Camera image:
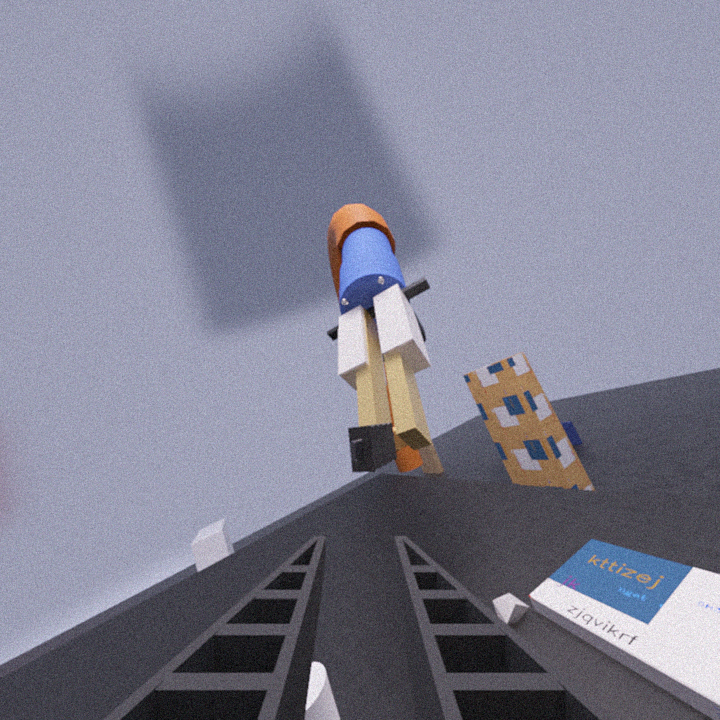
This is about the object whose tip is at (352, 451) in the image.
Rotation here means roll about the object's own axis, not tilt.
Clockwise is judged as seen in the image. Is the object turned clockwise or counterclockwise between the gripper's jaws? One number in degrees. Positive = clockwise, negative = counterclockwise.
13
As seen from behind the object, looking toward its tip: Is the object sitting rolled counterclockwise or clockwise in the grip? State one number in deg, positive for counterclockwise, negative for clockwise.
13
